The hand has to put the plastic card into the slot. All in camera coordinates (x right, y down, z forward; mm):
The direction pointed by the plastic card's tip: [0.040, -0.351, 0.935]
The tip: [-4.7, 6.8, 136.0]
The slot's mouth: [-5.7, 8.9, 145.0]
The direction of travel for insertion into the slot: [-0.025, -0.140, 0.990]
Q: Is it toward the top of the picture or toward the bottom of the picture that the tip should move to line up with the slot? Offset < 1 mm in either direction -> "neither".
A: down

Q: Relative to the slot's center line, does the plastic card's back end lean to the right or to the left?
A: left

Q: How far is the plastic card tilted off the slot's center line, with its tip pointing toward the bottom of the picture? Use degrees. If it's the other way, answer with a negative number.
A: -12.6

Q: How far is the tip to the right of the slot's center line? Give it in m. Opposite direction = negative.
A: 0.0008
